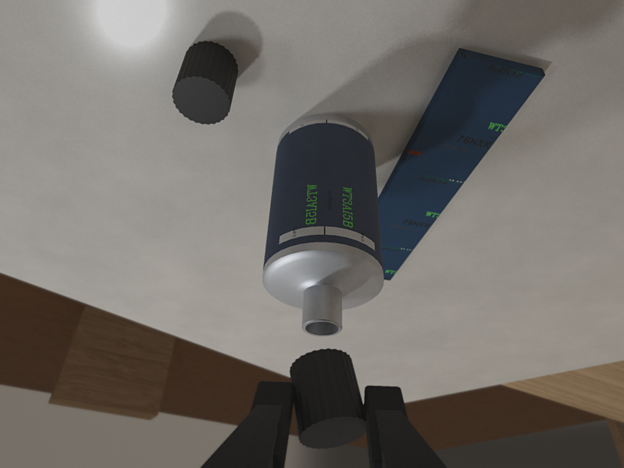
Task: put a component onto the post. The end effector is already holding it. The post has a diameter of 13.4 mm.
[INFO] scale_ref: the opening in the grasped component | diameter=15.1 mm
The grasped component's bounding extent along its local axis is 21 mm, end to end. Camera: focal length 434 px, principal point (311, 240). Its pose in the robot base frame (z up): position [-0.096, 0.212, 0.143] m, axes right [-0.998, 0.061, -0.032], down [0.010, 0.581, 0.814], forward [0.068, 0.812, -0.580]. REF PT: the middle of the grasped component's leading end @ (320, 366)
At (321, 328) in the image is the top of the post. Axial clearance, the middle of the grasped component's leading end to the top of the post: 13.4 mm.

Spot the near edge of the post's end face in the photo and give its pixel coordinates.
(322, 320)

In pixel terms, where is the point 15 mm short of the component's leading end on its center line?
(330, 413)

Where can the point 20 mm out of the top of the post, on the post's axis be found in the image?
(320, 390)

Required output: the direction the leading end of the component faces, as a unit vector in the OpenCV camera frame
[-0.16, -0.67, 0.72]

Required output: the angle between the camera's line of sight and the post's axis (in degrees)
66.0

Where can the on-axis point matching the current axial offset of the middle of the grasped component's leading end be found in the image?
(321, 368)

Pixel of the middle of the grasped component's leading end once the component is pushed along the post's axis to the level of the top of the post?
(321, 326)

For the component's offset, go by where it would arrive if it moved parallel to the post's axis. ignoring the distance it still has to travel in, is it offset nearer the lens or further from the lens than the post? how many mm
nearer the lens, 2.0 mm

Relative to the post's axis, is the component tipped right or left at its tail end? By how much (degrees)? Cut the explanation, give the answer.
11.0 deg right

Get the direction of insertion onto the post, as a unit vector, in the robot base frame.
[0.00, 0.00, -1.00]

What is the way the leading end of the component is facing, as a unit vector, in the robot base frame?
[0.20, 0.18, -0.96]

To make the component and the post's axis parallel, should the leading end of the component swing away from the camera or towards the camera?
Towards

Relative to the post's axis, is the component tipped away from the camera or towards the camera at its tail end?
Towards
